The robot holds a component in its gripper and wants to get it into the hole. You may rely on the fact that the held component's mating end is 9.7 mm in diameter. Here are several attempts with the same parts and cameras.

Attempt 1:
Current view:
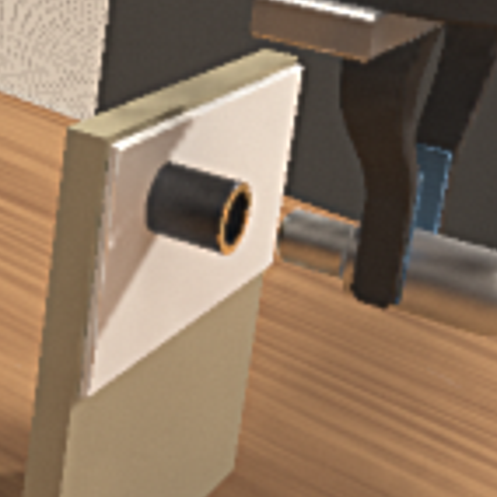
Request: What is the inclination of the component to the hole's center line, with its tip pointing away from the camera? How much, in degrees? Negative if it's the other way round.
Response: 0
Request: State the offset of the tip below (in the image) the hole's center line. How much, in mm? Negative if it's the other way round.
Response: 0.0
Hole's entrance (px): (235, 218)

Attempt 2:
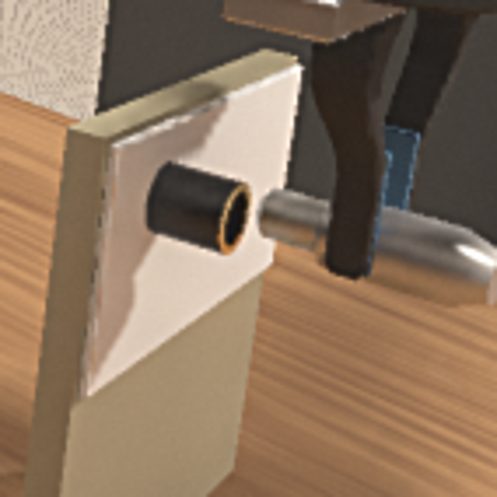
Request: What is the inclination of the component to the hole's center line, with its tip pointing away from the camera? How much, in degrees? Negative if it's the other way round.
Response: 2
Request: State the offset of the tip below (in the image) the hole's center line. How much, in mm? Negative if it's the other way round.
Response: -3.0
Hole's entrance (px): (235, 218)

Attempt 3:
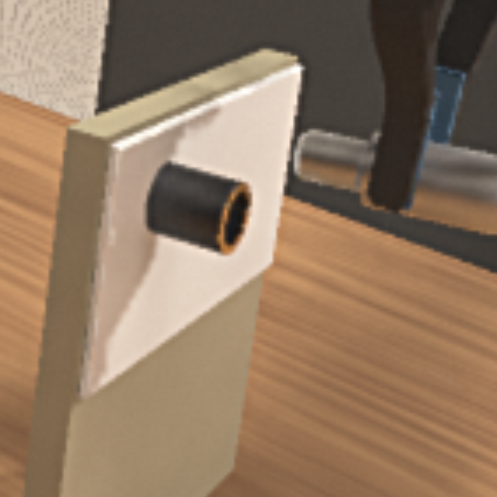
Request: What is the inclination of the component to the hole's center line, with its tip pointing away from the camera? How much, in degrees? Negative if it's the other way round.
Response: -4
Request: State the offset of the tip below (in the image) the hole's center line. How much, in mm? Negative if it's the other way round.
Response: -15.0
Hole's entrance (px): (235, 218)

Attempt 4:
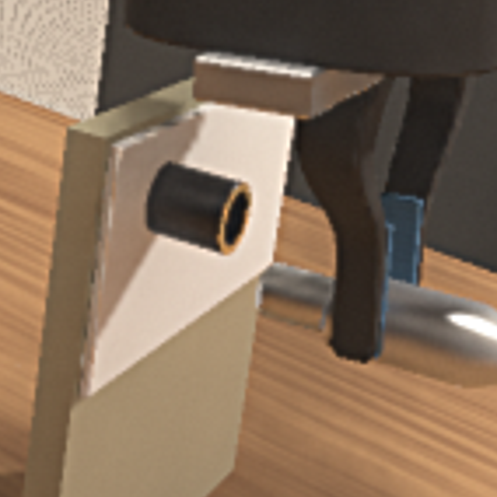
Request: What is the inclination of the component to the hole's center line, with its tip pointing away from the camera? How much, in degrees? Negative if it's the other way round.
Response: -1
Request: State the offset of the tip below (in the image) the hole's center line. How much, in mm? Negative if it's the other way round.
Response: 10.2
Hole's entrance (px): (235, 218)
